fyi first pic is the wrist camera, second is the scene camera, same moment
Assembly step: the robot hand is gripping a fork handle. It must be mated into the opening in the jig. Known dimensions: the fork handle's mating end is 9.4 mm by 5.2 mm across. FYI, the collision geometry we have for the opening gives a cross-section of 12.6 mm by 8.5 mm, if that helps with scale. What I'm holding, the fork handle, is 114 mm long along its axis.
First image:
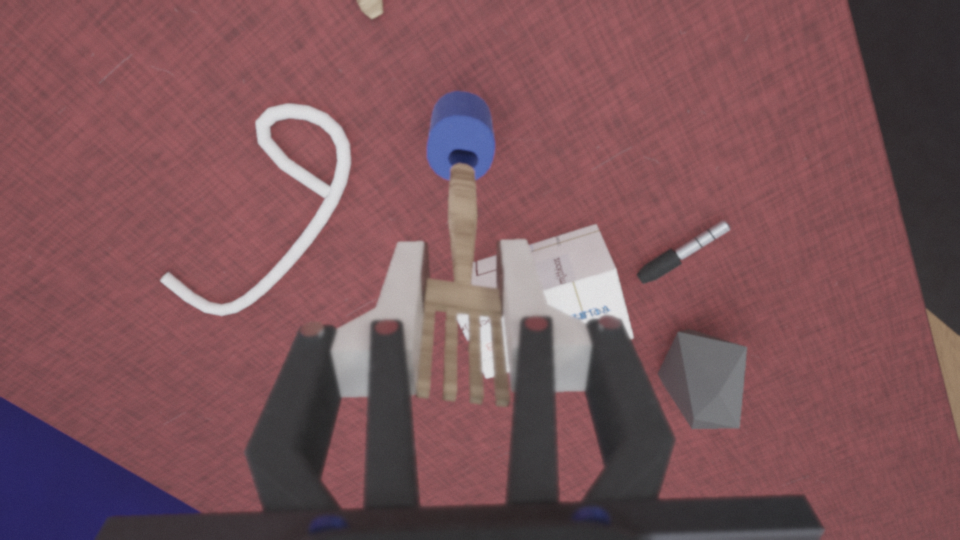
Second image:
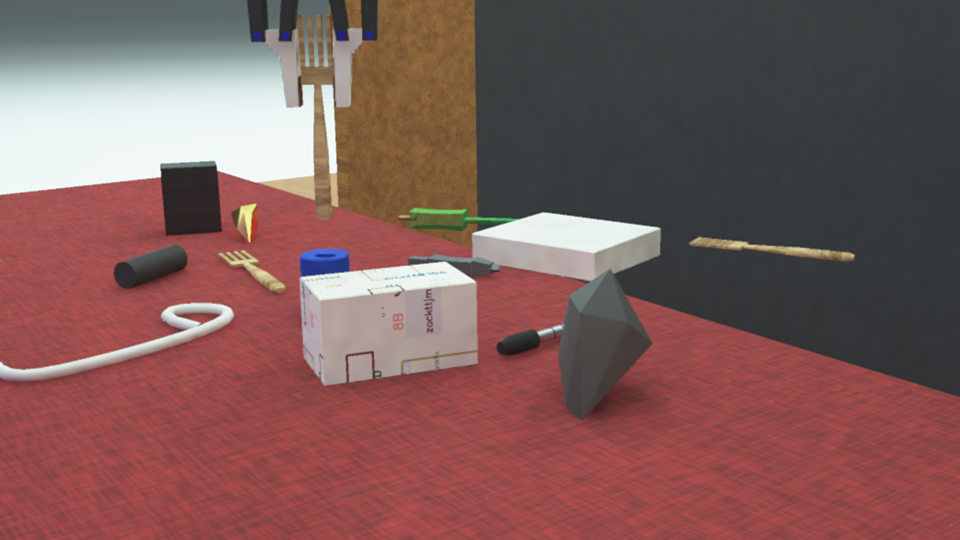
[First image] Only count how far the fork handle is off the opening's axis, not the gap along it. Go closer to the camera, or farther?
Farther.
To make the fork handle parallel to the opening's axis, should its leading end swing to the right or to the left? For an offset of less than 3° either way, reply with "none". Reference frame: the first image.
none
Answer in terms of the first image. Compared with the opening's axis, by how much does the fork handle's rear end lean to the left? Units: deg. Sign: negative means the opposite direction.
-0.1
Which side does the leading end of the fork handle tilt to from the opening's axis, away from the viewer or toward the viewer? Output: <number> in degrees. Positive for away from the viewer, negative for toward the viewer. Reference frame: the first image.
0.0
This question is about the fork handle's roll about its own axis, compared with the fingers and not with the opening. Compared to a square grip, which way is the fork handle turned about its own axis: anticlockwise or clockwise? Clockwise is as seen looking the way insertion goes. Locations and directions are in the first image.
Clockwise
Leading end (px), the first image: (462, 167)
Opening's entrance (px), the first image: (463, 159)
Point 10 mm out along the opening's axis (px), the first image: (463, 169)
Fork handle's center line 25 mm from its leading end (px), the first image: (462, 197)
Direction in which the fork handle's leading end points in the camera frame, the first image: [-0.03, -0.55, 0.84]
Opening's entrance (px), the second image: (325, 255)
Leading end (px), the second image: (324, 219)
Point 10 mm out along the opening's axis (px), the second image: (324, 238)
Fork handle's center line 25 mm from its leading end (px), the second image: (322, 176)
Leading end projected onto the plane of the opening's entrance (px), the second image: (325, 253)
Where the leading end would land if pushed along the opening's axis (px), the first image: (462, 148)
